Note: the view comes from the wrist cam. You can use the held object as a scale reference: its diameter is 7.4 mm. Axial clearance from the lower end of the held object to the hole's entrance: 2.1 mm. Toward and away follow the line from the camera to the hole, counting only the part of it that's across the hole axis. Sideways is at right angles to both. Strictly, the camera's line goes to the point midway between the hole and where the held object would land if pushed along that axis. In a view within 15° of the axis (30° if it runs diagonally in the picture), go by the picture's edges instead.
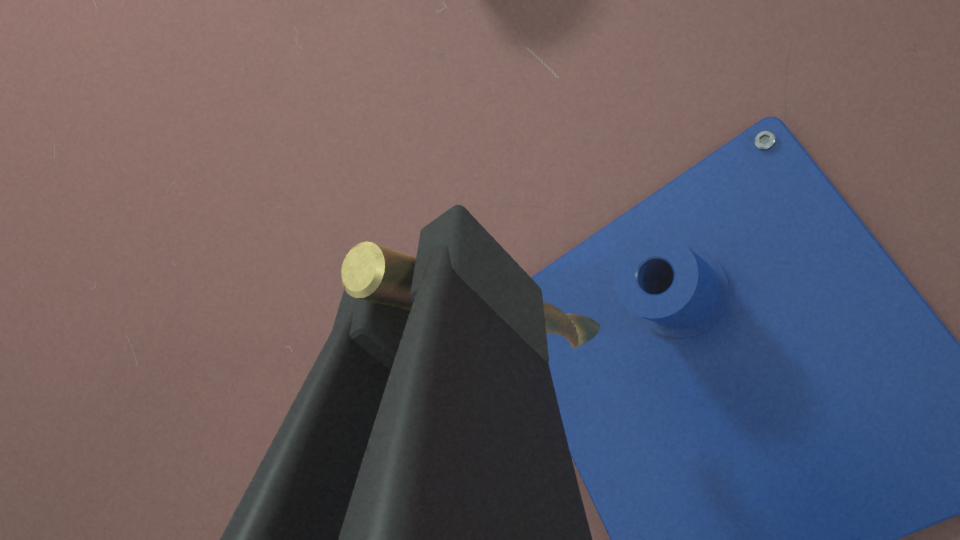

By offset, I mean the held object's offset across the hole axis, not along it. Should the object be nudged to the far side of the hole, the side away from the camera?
No

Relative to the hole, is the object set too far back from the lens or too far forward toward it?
Too far back from the lens, 8.1 mm.
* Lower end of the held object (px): [586, 334]
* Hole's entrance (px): [654, 276]
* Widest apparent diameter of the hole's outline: 37 px
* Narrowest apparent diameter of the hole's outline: 35 px
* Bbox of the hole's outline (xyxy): [636, 258, 673, 294]
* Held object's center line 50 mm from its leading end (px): [460, 297]
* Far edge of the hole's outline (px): [638, 269]
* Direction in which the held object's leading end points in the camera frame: [0.52, 0.19, 0.83]
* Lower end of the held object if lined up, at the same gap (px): [651, 274]
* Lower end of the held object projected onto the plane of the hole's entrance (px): [590, 335]
